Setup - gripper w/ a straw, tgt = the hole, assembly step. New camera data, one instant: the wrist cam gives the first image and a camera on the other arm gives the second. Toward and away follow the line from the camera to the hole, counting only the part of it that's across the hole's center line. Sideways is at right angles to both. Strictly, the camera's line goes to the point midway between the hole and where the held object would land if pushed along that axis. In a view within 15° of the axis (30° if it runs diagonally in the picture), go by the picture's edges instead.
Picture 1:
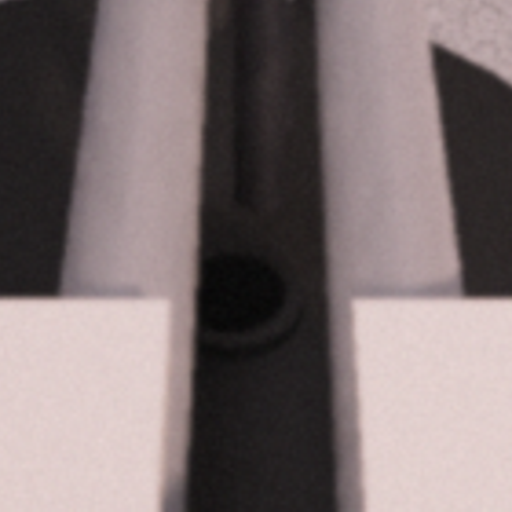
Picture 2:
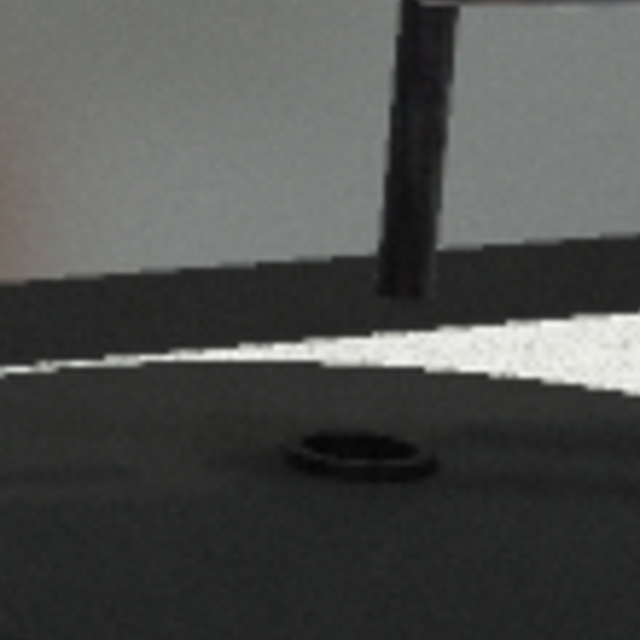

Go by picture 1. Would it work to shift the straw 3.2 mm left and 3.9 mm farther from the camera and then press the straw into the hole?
Yes. It's already straight, so go ahead.
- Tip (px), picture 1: (261, 193)
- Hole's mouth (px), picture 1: (231, 292)
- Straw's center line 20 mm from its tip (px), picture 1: (261, 43)
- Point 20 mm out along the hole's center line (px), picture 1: (232, 151)
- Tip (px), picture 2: (404, 294)
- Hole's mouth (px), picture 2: (359, 446)
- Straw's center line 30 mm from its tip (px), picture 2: (427, 31)
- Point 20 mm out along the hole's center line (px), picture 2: (369, 276)
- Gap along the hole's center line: 17.4 mm
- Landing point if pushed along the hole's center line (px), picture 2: (395, 441)
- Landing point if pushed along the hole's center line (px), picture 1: (260, 317)
